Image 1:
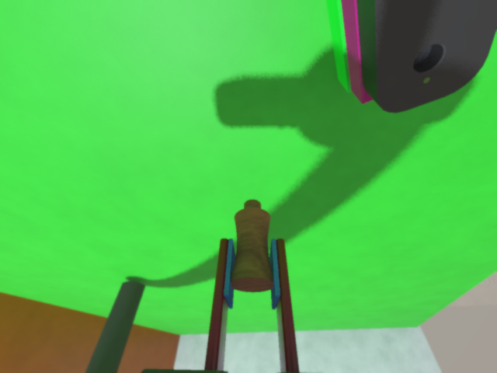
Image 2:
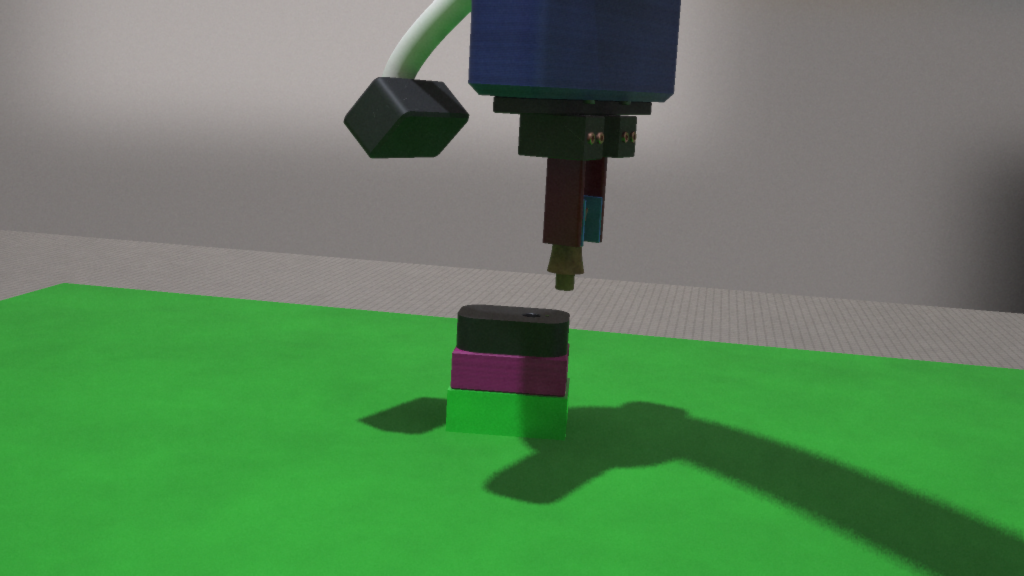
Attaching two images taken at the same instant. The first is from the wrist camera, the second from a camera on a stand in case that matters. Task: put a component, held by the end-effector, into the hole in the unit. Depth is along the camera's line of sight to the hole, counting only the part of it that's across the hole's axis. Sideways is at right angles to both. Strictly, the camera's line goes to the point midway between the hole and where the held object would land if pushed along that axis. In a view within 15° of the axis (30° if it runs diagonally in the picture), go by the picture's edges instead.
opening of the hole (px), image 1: [429, 59]
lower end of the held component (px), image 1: [252, 204]
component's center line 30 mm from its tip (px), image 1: [252, 272]
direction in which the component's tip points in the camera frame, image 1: [0.02, -0.73, 0.68]
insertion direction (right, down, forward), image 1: [0.02, -0.73, 0.68]
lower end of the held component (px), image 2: [564, 289]
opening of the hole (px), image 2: [531, 315]
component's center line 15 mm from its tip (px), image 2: [566, 253]
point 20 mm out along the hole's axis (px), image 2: [533, 275]
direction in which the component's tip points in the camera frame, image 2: [-0.05, 0.98, 0.17]
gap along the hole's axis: 28.2 mm
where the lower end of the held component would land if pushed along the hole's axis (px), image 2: [560, 354]
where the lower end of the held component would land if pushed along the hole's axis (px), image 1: [252, 163]

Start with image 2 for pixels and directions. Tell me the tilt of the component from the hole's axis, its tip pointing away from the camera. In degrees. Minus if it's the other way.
0

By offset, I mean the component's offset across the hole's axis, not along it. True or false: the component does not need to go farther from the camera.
False

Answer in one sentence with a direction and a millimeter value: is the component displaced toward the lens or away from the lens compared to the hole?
It is displaced 79.0 mm toward the lens.

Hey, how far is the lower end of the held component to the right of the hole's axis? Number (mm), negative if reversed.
+14.2

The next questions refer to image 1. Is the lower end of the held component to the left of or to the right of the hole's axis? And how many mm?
left, 80.1 mm
